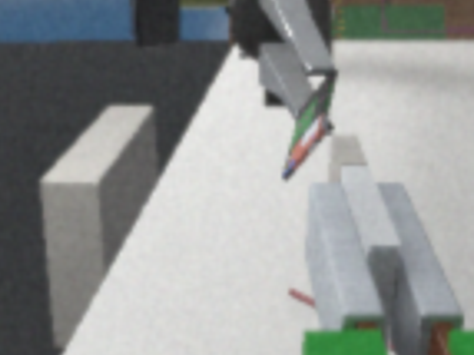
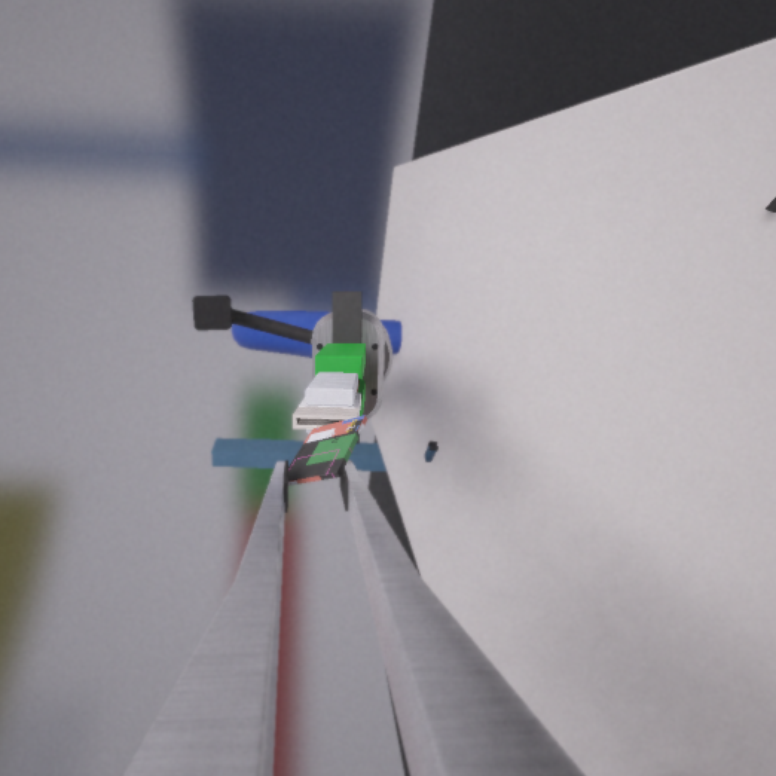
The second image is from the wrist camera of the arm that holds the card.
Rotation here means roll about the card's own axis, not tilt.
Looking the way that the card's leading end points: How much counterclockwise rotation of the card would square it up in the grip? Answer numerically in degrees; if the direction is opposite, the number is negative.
-31

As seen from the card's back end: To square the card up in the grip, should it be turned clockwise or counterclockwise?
clockwise

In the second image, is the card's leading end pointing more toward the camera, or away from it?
away

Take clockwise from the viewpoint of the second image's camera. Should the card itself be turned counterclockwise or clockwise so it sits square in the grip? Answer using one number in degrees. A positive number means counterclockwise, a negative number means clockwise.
-31
